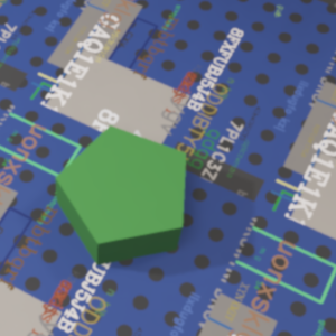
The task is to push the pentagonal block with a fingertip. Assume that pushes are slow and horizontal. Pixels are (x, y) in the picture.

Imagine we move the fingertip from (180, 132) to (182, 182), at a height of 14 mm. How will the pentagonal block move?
It slides, and turns clockwise by about 15° (seen from above).
